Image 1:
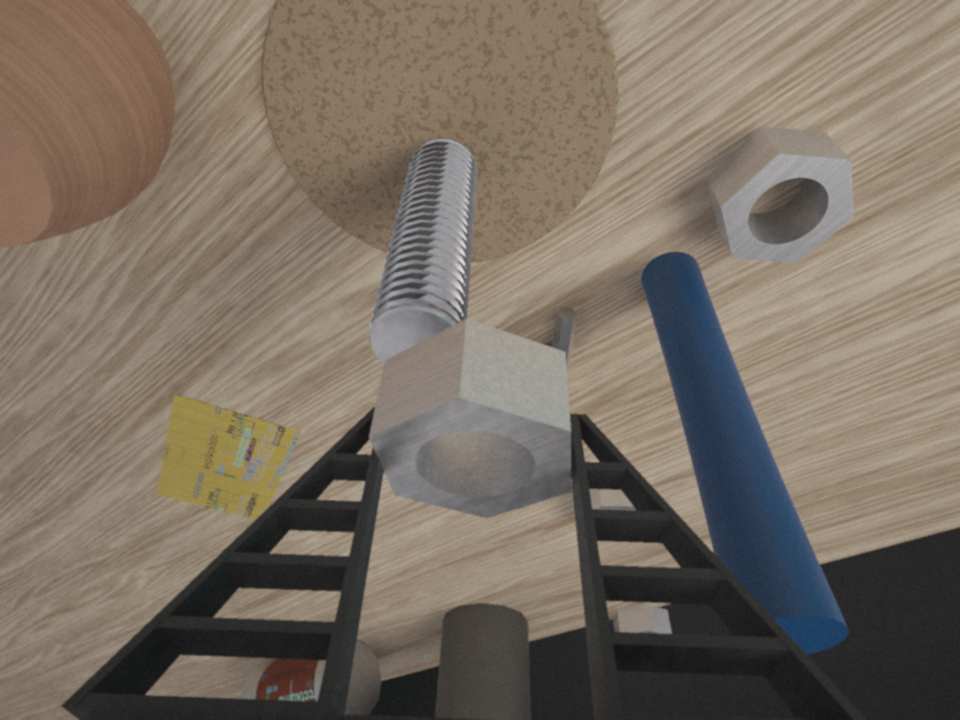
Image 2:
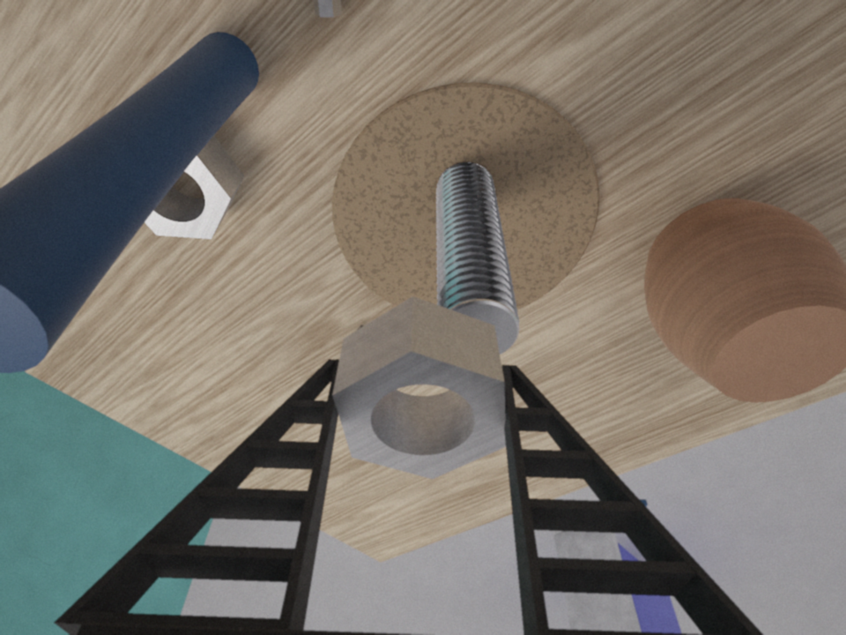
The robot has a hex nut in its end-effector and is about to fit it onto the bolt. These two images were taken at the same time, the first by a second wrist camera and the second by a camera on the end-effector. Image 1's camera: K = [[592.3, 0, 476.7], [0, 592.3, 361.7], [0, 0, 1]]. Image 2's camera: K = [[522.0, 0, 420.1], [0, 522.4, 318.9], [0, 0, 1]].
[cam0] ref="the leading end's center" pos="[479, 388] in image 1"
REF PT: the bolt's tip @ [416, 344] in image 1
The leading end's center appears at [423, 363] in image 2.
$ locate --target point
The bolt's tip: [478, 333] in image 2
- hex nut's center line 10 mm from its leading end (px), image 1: [477, 432]
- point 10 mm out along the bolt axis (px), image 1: [410, 380]
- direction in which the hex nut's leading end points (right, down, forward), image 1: [0.05, -0.74, 0.67]
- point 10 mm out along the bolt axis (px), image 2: [481, 363]
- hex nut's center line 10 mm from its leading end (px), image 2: [423, 396]
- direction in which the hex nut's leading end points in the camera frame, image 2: [0.01, -0.61, 0.79]
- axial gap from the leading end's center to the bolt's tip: 11 mm
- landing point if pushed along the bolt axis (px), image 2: [423, 330]
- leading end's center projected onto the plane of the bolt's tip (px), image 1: [481, 348]
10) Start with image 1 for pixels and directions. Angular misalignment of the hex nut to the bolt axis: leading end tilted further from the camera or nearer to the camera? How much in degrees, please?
3.5 degrees nearer
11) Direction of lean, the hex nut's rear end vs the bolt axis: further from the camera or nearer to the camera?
further
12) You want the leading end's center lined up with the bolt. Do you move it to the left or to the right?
left
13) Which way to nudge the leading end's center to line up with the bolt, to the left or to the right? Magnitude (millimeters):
13 mm left
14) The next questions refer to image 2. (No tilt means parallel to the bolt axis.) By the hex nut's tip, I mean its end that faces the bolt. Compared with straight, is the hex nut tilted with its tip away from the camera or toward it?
It's tilted with its tip away from the camera.
